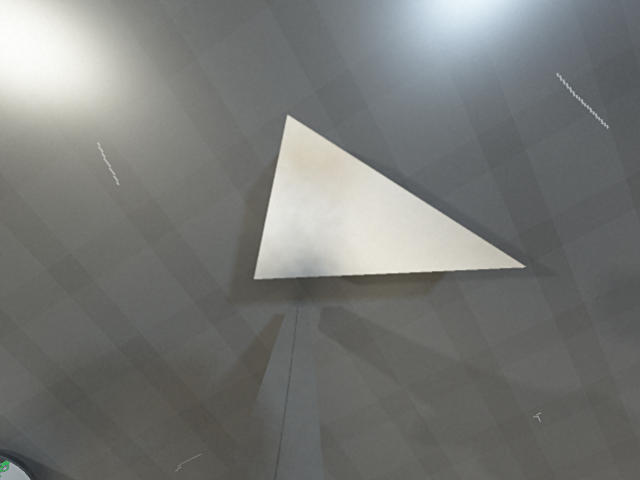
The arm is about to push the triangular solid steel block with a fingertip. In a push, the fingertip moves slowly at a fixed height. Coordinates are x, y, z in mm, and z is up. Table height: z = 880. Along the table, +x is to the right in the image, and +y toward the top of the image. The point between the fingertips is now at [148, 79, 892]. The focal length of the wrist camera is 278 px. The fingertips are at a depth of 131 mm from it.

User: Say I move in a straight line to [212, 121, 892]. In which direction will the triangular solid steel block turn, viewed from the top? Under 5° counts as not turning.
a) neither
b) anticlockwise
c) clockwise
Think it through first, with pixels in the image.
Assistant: The push goes from [298, 317] to [443, 229].
In the image, it goes mostly right.
The center of mass is at [352, 215].
The push's line passes below the center of mass.
Pushing right, below the center of mass, turns it counterclockwise.
Answer: b
